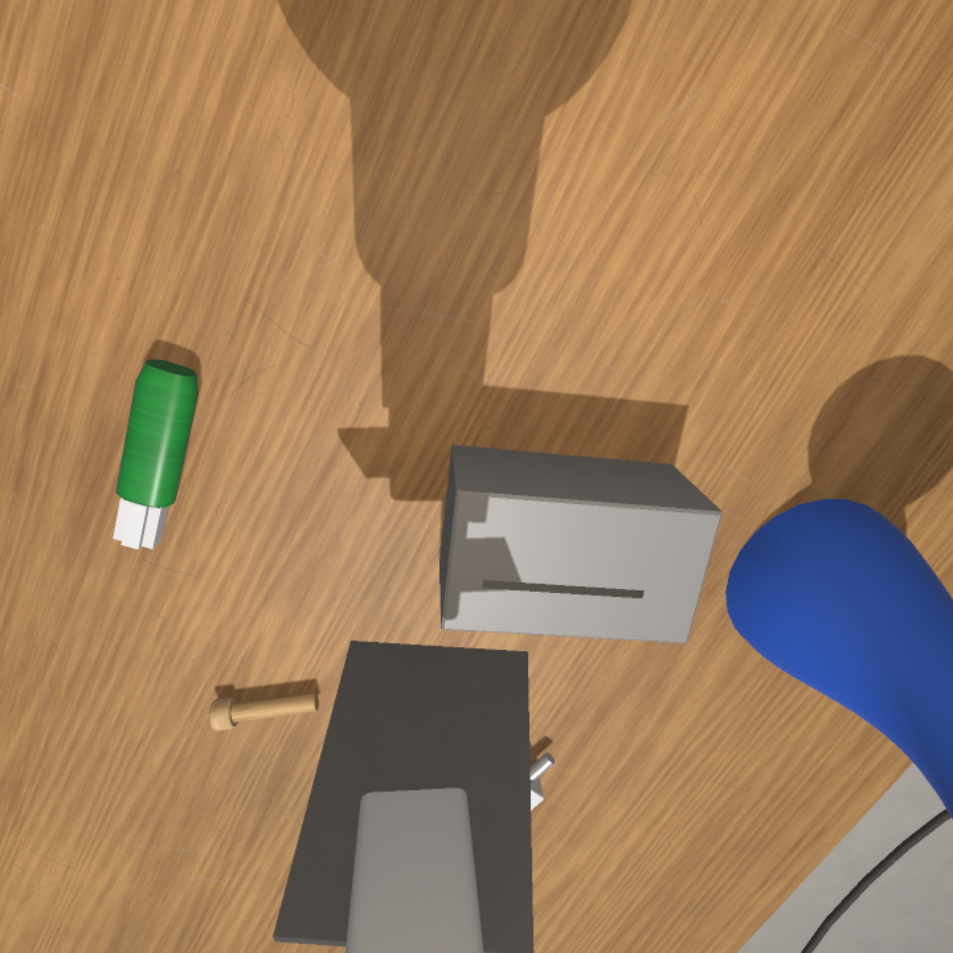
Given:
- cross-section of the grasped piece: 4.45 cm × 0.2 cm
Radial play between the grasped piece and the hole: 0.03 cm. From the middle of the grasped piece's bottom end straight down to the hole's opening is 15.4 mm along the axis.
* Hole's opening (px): [564, 589]
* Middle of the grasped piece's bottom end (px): [439, 648]
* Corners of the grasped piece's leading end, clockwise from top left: [350, 640], [527, 651], [527, 656], [351, 645]
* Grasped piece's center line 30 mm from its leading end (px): [425, 761]
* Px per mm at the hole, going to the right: 3.7
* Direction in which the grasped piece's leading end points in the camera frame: [0.05, -0.59, 0.81]
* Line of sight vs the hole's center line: 33°
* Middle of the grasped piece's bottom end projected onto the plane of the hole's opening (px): [438, 614]
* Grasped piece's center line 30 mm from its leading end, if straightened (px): [440, 735]
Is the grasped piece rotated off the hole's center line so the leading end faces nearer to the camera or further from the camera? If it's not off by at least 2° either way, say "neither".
Nearer
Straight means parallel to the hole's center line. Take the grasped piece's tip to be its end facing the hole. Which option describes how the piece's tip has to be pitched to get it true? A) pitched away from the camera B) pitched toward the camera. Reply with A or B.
A
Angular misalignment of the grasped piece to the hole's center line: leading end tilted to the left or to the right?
Right
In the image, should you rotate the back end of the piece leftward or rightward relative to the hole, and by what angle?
Rightward, 9°
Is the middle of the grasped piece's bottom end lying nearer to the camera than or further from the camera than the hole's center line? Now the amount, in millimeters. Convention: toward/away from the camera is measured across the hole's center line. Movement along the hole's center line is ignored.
0.0 mm
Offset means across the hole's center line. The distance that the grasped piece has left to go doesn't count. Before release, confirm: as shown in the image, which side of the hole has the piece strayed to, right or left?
Left
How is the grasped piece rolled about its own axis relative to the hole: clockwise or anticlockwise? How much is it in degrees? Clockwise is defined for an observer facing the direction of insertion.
Anticlockwise, 5°
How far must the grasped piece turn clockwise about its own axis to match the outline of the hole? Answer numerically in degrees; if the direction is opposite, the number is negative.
5
